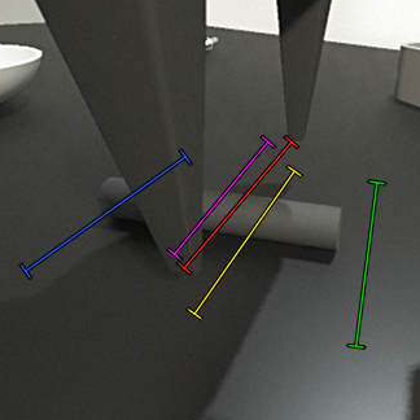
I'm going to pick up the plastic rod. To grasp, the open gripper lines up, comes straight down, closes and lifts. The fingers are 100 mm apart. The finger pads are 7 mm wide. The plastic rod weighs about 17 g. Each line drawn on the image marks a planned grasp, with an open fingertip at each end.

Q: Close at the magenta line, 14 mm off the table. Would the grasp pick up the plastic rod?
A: No.
